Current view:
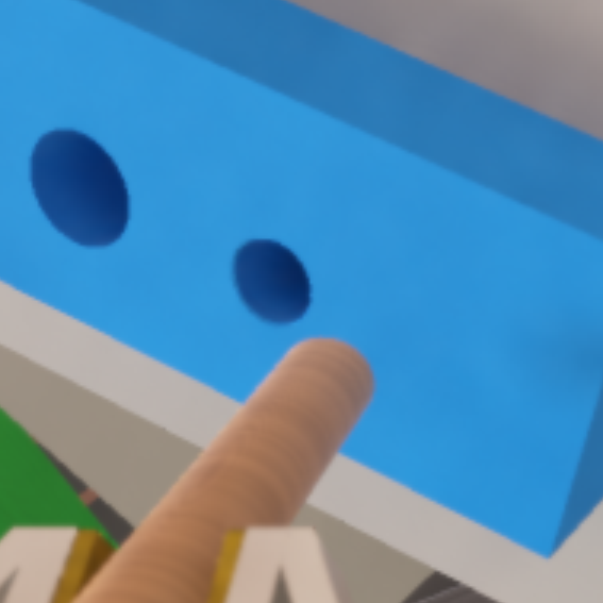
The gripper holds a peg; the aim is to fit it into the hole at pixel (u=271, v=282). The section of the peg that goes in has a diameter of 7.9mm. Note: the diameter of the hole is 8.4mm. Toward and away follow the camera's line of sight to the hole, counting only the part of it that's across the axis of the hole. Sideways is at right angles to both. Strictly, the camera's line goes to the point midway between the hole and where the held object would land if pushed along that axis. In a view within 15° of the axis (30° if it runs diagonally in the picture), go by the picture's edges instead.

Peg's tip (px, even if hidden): (330, 376)
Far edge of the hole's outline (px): (242, 299)
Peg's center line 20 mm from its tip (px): (241, 495)
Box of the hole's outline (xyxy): [233, 239, 309, 324]
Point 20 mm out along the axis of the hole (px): (104, 365)
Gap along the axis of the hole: 9 mm
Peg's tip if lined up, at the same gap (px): (205, 315)
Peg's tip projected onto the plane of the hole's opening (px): (389, 339)

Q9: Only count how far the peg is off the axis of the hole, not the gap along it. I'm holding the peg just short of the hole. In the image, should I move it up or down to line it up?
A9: up

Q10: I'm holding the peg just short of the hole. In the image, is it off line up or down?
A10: down

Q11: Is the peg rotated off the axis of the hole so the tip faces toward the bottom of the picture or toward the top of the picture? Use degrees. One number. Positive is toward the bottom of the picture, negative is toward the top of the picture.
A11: -10

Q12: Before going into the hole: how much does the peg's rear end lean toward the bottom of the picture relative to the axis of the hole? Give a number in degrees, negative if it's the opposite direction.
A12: 10

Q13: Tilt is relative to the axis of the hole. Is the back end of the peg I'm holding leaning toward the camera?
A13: Yes.

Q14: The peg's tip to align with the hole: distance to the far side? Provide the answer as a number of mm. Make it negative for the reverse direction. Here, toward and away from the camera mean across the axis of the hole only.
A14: 9

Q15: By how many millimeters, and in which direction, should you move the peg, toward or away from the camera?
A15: 9 mm away from the camera
